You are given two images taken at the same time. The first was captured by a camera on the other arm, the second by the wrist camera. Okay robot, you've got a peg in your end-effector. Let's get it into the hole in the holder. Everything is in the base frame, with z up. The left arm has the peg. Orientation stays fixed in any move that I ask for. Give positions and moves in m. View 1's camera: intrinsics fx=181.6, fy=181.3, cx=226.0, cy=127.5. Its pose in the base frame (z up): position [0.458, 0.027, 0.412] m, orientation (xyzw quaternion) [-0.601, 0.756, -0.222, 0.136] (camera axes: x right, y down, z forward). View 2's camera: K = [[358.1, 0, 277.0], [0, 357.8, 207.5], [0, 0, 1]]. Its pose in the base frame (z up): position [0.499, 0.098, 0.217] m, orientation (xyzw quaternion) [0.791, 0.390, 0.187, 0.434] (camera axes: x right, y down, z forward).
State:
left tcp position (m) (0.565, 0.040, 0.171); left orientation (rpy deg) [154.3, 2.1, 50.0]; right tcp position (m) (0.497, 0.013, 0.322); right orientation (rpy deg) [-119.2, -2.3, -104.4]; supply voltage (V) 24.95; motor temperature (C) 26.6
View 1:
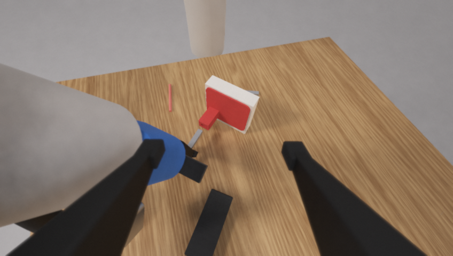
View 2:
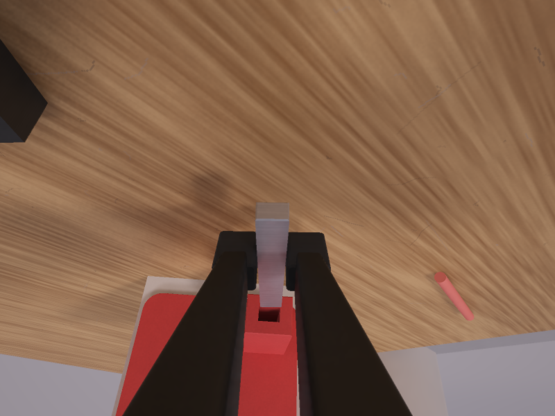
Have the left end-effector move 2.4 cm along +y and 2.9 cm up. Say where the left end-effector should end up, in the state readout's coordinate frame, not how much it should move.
(0.565, 0.064, 0.200)

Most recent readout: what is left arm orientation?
[154.3, 2.1, 50.0]
